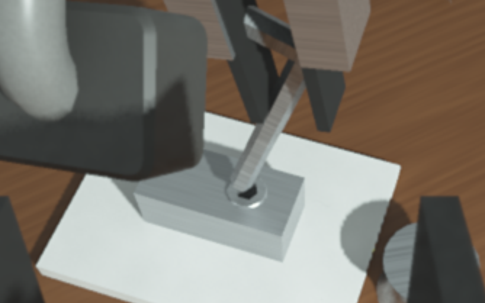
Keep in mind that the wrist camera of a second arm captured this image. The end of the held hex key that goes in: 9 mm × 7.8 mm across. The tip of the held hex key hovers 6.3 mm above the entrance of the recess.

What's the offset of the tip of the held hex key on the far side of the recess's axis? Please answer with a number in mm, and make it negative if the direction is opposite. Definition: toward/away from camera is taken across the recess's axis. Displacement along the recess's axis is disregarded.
-0.4

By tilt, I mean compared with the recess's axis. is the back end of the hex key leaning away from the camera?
no

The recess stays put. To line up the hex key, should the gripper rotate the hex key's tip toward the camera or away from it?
Rotate the tip 4° toward the camera.
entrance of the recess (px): (247, 190)
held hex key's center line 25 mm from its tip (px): (258, 147)
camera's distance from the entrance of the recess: 28.7 cm
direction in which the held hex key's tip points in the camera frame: [-0.35, 0.36, 0.87]
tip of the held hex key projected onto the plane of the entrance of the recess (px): (241, 191)
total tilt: 20 degrees
